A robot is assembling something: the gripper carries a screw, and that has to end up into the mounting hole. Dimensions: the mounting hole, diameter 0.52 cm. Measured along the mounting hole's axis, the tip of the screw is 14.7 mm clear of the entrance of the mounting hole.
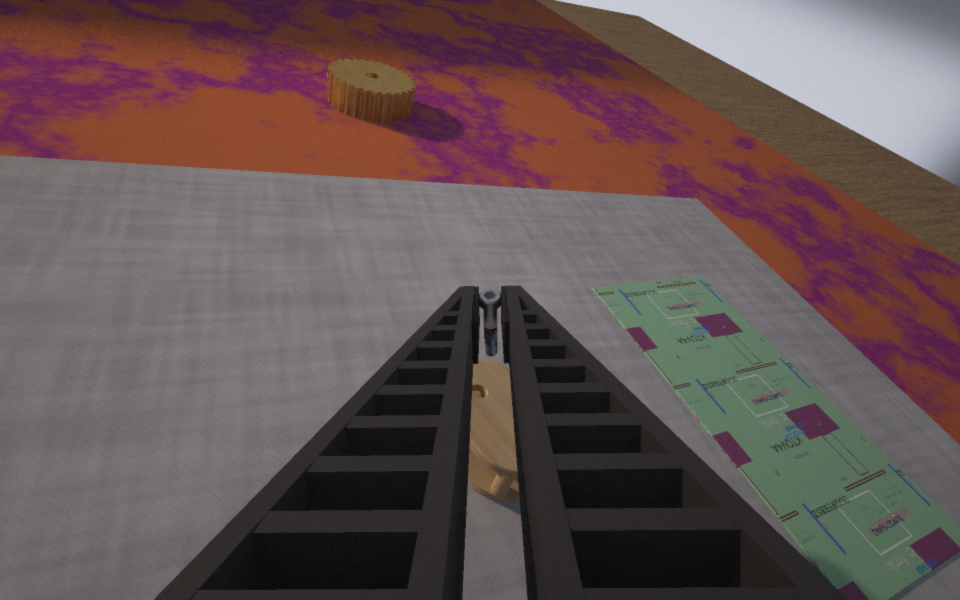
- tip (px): (490, 352)
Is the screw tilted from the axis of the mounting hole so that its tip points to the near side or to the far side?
far side
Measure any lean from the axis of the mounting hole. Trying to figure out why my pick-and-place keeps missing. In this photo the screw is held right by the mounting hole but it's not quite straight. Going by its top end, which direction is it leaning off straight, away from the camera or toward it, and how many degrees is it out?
Toward the camera, 5°
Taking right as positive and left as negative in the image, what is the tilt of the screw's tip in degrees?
15°
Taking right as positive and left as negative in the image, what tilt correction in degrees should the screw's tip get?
-15°
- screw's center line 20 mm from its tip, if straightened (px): (509, 303)
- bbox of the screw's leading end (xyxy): [484, 347, 497, 357]
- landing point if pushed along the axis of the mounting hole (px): (478, 383)
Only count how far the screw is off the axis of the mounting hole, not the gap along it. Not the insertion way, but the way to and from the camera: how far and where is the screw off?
3.1 mm too far from the camera
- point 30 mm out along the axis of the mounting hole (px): (505, 323)
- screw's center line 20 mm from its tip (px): (490, 302)
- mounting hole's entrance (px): (479, 391)
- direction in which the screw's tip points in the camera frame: [0.02, 0.75, 0.66]
